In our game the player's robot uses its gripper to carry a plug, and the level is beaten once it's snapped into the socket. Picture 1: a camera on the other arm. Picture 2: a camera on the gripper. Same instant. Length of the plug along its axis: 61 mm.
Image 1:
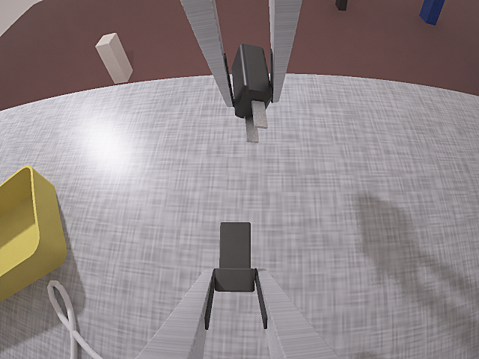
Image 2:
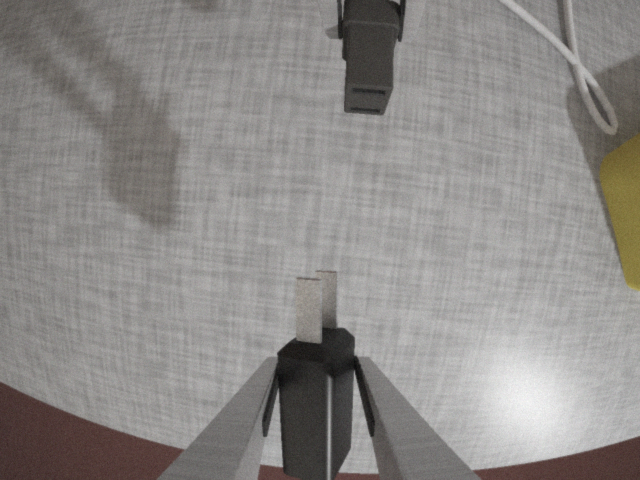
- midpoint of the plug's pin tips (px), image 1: (256, 135)
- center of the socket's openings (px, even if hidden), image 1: (236, 226)
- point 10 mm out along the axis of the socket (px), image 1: (236, 203)
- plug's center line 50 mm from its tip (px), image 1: (248, 67)
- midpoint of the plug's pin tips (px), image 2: (318, 274)
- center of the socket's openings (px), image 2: (366, 101)
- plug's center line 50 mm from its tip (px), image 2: (318, 439)
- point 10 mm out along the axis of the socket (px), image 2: (364, 138)
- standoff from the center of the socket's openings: 44.9 mm
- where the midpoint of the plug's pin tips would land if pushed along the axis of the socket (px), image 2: (331, 104)
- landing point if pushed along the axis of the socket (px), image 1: (258, 228)

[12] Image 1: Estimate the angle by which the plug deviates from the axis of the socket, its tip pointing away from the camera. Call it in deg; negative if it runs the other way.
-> -3

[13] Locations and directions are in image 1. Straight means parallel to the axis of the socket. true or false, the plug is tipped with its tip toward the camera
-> true

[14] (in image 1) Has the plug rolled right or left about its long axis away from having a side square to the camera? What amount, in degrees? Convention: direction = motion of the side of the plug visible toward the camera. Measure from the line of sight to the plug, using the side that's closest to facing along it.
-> right, 22 degrees

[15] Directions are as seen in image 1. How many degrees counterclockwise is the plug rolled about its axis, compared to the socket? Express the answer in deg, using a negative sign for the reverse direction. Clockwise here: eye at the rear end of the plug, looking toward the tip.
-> 18

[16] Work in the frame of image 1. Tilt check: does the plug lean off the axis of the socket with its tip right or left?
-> right

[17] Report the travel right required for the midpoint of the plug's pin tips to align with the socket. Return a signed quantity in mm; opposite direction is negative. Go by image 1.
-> -9.2

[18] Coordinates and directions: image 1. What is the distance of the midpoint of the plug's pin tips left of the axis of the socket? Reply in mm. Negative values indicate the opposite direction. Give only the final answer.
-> -9.2

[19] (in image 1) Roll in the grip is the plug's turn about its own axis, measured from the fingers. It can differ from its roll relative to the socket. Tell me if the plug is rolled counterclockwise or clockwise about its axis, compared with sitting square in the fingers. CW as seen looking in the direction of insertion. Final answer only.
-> counterclockwise

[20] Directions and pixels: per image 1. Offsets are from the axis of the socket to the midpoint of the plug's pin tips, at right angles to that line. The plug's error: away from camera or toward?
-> Away from the camera.

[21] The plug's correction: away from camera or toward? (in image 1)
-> Toward the camera.

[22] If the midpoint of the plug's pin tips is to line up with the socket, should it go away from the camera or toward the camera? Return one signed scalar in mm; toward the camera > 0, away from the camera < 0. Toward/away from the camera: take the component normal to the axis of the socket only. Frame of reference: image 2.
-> 3.9

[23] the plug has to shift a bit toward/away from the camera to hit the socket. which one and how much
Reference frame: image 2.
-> toward, 3.9 mm
